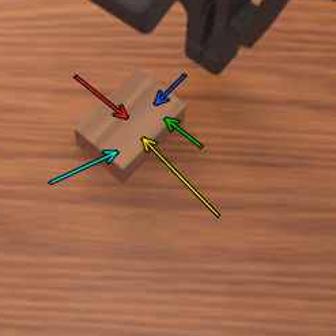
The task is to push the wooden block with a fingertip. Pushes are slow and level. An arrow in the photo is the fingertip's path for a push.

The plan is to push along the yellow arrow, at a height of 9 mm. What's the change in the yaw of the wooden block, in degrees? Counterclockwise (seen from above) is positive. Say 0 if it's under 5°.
0
